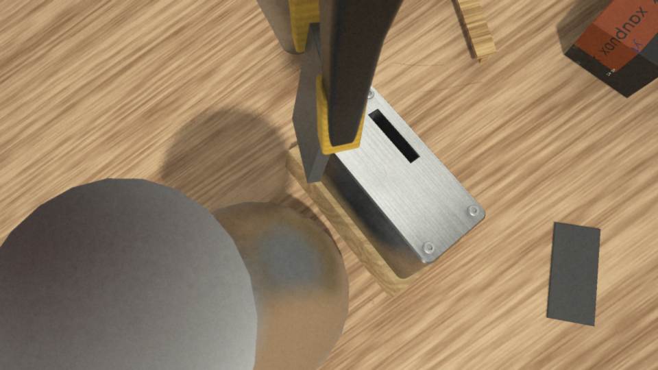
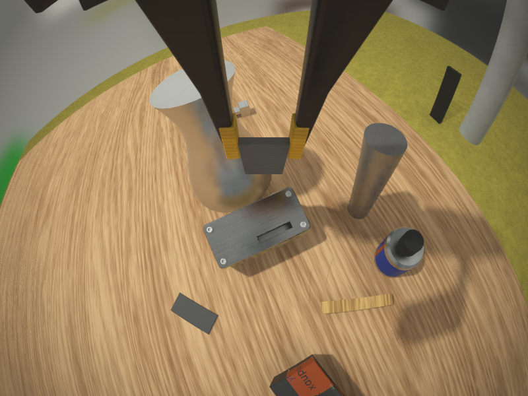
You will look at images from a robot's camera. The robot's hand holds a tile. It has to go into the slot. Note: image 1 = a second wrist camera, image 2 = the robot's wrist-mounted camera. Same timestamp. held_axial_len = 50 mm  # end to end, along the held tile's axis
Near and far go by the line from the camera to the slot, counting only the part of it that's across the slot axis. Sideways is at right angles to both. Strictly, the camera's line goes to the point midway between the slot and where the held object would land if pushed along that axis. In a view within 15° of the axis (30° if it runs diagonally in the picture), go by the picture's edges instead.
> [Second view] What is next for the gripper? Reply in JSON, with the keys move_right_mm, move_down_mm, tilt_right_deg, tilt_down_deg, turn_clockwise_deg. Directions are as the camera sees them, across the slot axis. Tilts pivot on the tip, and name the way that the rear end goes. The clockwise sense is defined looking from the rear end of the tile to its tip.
{"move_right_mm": 8.7, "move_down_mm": 43.4, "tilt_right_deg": 0, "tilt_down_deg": 0, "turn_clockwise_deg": -25}
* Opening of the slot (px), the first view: (393, 135)
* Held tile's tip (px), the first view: (305, 149)
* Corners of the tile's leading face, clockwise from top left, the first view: (291, 118), (303, 117), (319, 181), (307, 183)
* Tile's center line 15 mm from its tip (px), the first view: (311, 128)
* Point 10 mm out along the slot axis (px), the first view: (401, 123)
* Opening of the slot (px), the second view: (275, 232)
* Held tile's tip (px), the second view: (263, 171)
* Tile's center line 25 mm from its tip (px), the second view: (263, 158)
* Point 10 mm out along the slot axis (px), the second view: (275, 231)
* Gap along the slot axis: 16 mm
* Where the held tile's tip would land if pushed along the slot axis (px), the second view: (263, 177)
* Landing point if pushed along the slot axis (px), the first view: (300, 167)
